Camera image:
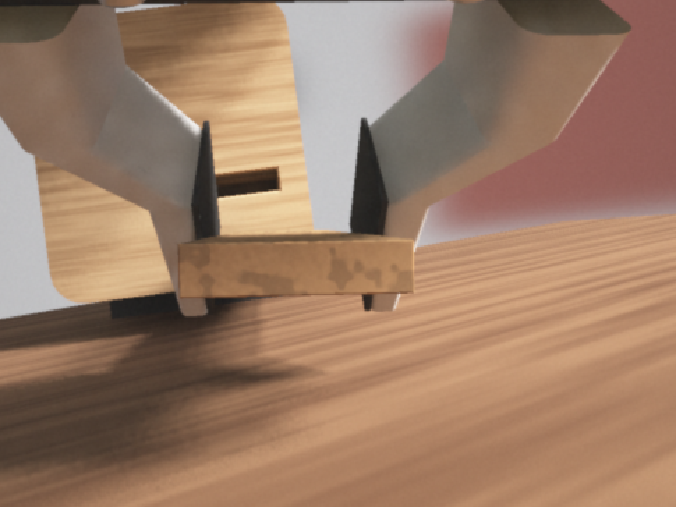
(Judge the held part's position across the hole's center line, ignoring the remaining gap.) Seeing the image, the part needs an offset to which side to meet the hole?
The left
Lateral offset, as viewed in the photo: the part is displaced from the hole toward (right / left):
Right
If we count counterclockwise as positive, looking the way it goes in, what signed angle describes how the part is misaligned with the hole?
-6°
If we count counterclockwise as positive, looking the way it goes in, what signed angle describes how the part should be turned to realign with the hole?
6°
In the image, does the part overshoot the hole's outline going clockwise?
Yes.
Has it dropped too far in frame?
Yes
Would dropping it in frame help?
No
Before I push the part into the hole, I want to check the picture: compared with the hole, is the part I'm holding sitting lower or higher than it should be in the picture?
lower
